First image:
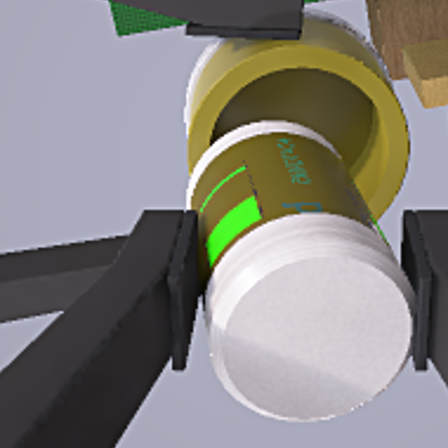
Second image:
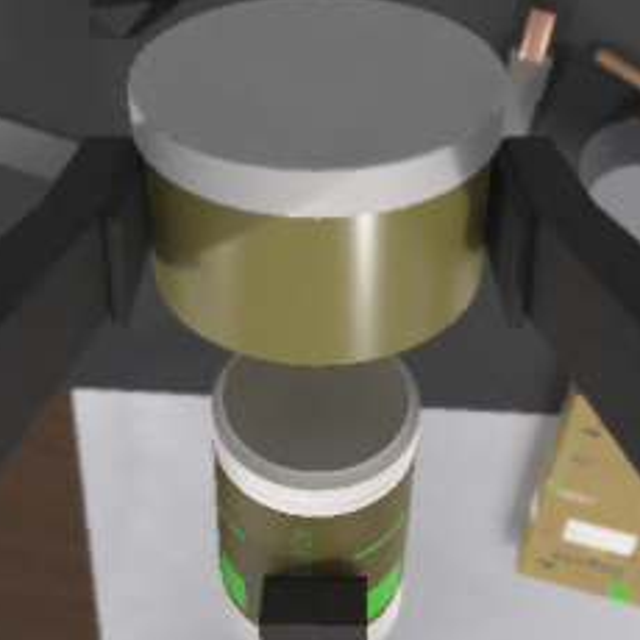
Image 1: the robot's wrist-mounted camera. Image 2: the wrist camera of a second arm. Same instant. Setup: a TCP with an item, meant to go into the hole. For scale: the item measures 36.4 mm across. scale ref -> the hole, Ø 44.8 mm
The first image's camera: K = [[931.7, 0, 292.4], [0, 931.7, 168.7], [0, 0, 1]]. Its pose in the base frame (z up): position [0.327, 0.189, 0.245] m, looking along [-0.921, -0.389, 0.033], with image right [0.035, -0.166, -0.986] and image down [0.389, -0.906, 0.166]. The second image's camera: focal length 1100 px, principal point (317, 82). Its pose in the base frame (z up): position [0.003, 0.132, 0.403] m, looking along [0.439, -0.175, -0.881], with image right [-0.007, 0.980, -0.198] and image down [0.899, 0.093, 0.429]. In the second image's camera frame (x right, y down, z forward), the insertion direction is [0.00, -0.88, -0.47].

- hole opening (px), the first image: (299, 154)
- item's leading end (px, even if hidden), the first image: (267, 193)
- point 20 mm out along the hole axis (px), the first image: (306, 186)
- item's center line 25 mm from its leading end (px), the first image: (285, 246)
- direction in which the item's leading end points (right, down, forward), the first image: [-0.17, -0.40, 0.90]
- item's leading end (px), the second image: (316, 393)
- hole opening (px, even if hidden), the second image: (317, 254)
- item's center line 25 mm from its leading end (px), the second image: (313, 483)
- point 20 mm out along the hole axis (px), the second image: (317, 344)
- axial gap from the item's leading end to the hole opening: 23 mm
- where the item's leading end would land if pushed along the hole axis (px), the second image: (316, 287)
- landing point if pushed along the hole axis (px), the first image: (263, 155)
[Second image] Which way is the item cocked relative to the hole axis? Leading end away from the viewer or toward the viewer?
toward
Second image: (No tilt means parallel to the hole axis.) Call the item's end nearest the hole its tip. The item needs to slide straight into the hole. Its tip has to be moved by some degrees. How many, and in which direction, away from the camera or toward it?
5.8 degrees, away from the camera.
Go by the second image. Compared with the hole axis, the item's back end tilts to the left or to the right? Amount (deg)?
1.1° left
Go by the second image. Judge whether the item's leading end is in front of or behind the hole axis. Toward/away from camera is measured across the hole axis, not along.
in front
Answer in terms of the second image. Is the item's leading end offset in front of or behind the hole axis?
in front
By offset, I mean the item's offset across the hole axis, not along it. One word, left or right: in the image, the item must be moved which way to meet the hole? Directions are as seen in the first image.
right
